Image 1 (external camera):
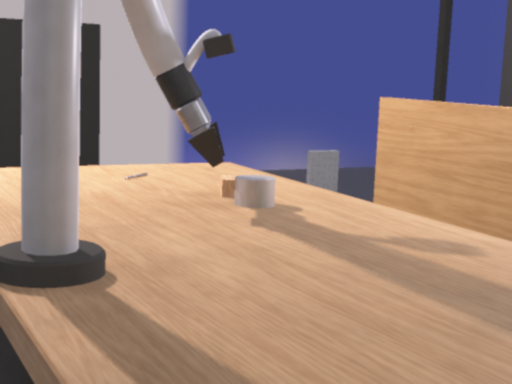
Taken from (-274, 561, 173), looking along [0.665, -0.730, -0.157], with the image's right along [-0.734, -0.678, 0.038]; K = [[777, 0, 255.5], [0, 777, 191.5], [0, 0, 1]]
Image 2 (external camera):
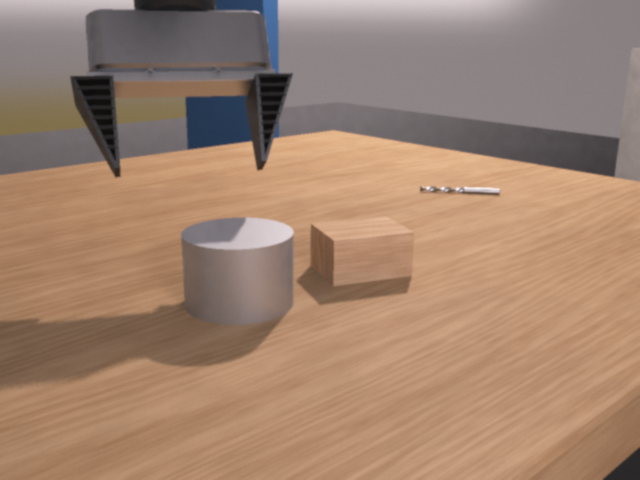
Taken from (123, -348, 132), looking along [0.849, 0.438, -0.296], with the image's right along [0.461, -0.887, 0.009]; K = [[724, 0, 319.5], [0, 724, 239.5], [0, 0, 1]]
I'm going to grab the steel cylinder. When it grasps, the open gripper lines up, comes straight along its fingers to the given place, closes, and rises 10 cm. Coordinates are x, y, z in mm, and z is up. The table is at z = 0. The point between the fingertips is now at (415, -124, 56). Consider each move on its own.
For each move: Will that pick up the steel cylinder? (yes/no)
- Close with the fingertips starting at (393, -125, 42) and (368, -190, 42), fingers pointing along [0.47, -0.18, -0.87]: no
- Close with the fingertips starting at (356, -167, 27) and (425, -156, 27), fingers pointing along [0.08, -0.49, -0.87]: yes
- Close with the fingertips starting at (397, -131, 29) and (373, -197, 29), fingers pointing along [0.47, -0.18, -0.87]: yes
